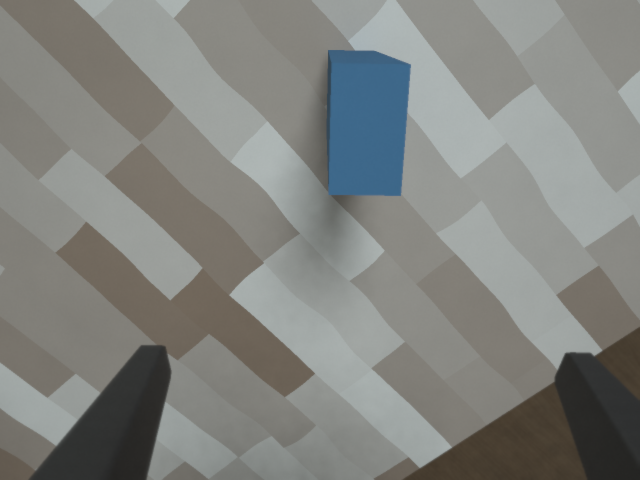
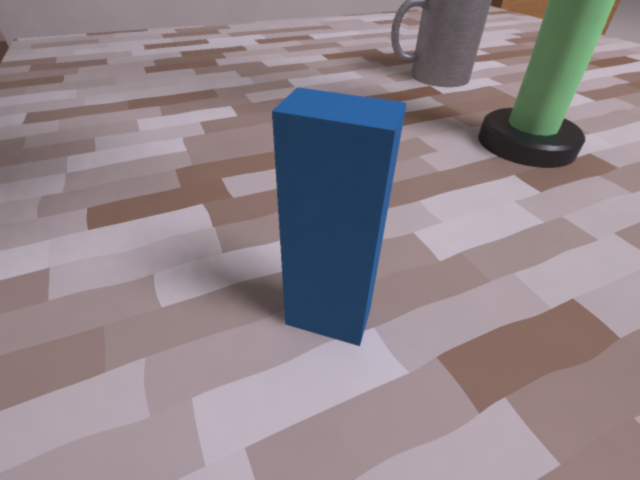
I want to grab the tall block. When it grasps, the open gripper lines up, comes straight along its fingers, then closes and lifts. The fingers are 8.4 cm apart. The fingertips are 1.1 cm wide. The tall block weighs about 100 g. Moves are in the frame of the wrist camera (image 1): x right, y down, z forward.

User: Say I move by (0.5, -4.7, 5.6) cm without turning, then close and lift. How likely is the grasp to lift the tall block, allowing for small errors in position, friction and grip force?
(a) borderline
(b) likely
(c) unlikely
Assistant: a
